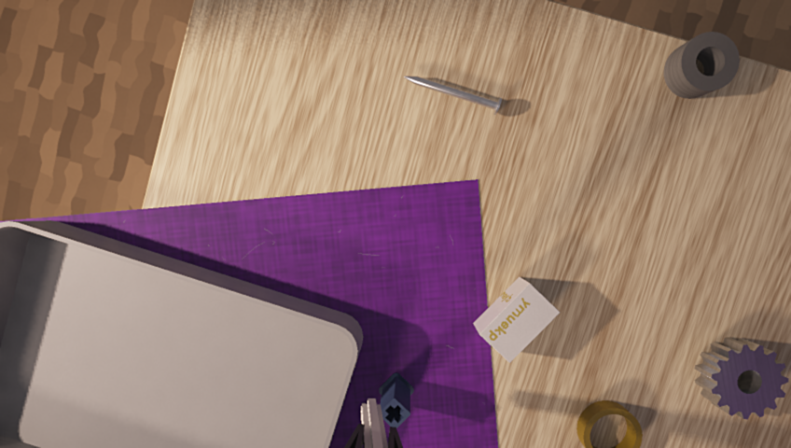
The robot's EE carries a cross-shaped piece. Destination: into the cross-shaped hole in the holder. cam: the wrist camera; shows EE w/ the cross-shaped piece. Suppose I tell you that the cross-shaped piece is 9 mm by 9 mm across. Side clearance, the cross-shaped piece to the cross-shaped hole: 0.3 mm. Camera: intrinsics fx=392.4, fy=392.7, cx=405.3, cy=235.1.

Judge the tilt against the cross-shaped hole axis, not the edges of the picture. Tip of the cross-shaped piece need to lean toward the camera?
Yes

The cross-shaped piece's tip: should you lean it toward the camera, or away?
toward

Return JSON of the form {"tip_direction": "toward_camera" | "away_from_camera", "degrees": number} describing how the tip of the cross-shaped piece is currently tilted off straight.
{"tip_direction": "away_from_camera", "degrees": 5.2}

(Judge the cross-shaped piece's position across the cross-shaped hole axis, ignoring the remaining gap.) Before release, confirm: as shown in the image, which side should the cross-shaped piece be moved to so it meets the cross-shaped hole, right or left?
Right

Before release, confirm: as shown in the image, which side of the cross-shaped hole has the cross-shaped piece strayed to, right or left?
Left

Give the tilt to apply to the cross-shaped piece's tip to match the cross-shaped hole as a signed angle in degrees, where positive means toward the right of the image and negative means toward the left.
+8.0°

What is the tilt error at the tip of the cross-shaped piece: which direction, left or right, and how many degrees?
Left, 8.0°

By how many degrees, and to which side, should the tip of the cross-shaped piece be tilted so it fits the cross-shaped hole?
8.0° to the right

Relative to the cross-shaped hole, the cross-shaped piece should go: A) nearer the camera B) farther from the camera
B

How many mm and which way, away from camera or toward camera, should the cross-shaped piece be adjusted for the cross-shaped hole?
9.6 mm away from the camera.

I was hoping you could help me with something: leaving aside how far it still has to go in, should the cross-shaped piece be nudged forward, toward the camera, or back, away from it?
back
